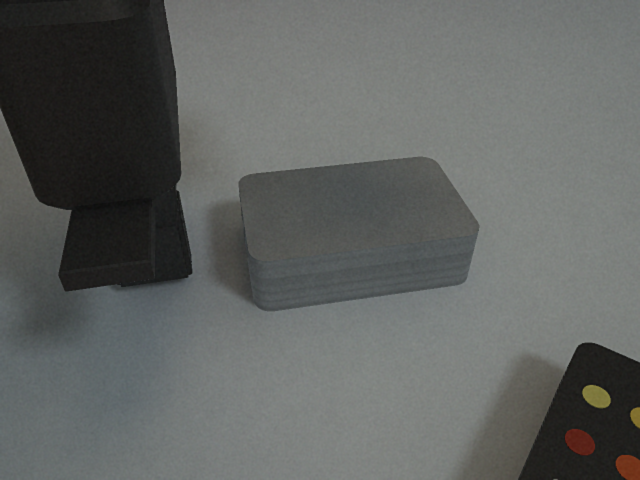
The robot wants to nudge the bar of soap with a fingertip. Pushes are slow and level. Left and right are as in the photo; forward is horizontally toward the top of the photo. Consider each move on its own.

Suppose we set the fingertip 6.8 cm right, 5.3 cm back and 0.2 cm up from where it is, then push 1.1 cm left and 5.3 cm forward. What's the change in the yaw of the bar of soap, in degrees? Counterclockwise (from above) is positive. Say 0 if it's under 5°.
-12

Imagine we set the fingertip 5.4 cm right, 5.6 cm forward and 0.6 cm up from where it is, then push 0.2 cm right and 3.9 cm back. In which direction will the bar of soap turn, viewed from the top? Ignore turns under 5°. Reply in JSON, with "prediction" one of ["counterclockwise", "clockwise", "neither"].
{"prediction": "counterclockwise"}

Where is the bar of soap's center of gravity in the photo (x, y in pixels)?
(351, 227)

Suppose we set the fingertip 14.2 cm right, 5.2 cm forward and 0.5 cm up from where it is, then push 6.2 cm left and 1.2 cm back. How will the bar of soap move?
It slides, and turns counterclockwise by about 20° (seen from above).

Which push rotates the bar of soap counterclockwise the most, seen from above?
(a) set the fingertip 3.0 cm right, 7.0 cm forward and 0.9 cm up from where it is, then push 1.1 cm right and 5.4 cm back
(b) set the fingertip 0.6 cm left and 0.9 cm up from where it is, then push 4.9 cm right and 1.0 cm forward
(a)

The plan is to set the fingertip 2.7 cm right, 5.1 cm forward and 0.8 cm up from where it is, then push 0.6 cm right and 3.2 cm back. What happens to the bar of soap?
It slides, and turns counterclockwise by about 20° (seen from above).
